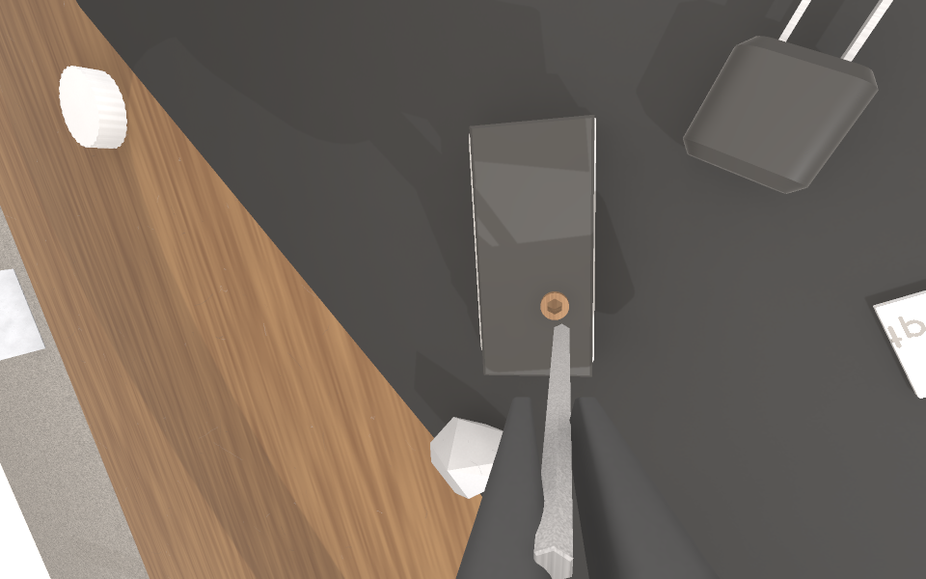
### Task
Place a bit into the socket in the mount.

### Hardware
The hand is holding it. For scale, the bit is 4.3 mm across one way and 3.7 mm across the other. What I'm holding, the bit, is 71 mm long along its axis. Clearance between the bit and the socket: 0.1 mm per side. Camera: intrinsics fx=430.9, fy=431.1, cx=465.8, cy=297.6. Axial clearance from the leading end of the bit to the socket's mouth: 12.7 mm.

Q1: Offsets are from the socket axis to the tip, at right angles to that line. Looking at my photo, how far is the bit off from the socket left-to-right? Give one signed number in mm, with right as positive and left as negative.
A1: +1.2 mm
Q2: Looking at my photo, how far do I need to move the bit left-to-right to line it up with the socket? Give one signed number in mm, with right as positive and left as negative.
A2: -1.2 mm
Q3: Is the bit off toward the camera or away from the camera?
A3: away from the camera
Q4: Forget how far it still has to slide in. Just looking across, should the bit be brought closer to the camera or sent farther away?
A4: closer
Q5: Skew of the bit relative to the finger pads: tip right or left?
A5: right
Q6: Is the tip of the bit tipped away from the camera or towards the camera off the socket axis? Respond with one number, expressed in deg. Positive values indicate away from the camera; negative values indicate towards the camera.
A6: 0
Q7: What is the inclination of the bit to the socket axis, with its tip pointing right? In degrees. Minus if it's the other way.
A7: 3
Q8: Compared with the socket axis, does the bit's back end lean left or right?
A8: left
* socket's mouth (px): [554, 306]
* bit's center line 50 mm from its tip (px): [557, 443]
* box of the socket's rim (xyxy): [547, 299, 562, 314]
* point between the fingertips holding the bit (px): [549, 413]
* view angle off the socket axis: 16°
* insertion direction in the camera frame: [0.18, -0.25, 0.95]
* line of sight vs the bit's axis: 19°
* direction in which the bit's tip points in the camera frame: [0.22, -0.25, 0.94]
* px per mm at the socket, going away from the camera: 3.4
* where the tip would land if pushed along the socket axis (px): [559, 316]
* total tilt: 3°
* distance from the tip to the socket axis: 0.0033 m
